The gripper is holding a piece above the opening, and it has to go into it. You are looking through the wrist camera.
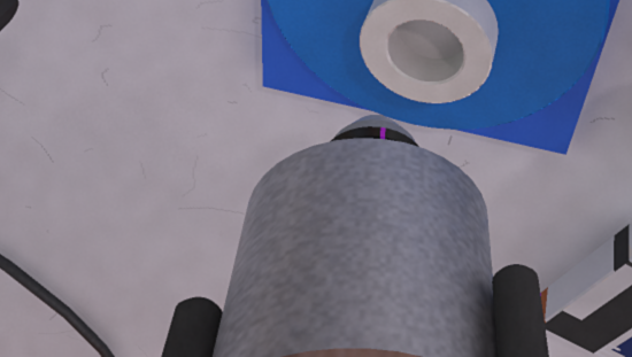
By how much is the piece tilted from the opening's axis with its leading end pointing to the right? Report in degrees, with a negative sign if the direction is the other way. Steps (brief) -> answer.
Leading end at (375, 132)
30 mm back along its center line: (367, 251)
If it were straight, that would be at (332, 251)
The difference has a component of 32.4 px to the right
At about 5.83 px/mm, that's 32.4 / 5.83 = 5.6 mm
Its back end leans asin(5.6 / 30) = 11° that way, so its leading end points to the left
Final answer: -11
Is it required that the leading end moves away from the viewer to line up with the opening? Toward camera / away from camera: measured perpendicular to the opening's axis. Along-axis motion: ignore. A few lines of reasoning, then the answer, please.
Leading end at (375, 132), opening at (425, 53)
Gap along the axis ≈ 26.3 mm
Pushed straight in, it lands at (404, 53)
Its miss has a component of 7.3 px away from the viewer
Scale that way ≈ 3.39 px/mm
Offset = 7.3 / 3.39 = 2.2 mm
Final answer: no
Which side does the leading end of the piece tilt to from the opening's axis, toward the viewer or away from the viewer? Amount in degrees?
away, 4°
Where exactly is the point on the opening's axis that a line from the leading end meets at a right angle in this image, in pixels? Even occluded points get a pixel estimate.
(399, 132)
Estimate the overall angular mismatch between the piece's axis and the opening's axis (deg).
12°
